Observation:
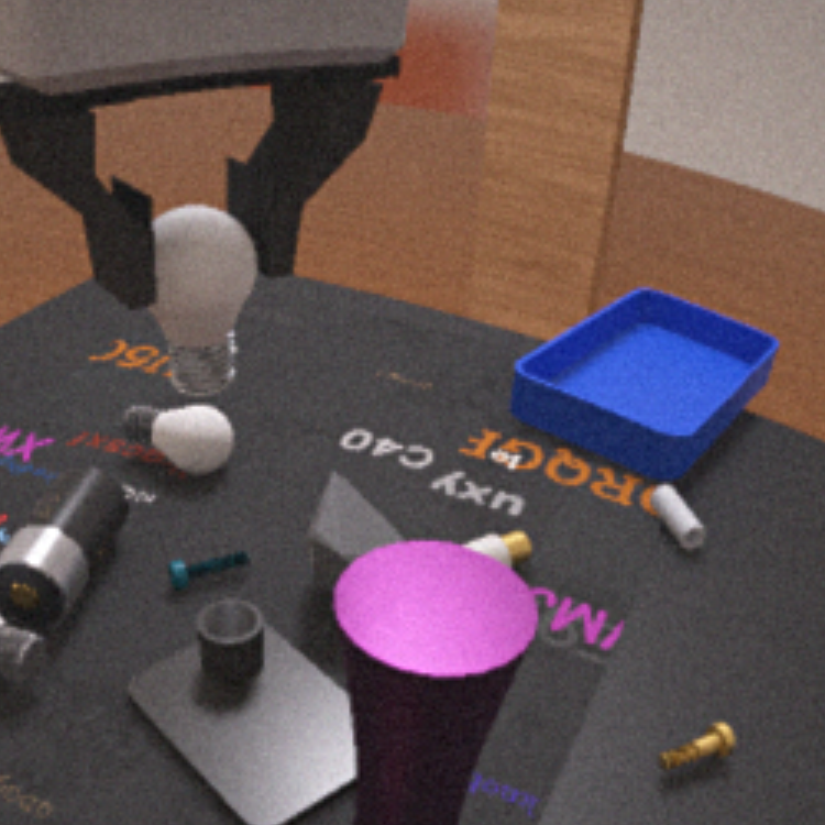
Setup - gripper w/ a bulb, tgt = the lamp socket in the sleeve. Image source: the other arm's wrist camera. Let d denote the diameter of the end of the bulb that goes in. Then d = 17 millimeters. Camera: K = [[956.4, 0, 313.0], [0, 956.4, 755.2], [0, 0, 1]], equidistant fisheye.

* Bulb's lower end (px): (202, 378)
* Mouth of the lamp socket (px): (229, 620)
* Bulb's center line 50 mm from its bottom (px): (190, 217)
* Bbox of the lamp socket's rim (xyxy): [202, 602, 257, 639]
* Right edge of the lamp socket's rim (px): (257, 618)
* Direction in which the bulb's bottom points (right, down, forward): [-0.02, 0.48, 0.88]
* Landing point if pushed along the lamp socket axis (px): (219, 624)
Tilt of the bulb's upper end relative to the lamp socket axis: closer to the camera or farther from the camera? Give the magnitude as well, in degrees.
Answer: Closer, 12 degrees
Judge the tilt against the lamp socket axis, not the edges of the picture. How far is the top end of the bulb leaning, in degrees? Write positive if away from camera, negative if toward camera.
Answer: -12°
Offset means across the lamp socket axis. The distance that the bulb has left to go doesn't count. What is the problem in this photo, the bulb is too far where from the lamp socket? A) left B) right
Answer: A
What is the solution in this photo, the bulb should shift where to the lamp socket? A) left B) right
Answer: B
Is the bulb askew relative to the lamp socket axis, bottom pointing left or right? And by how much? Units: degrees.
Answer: Right, 1 degree
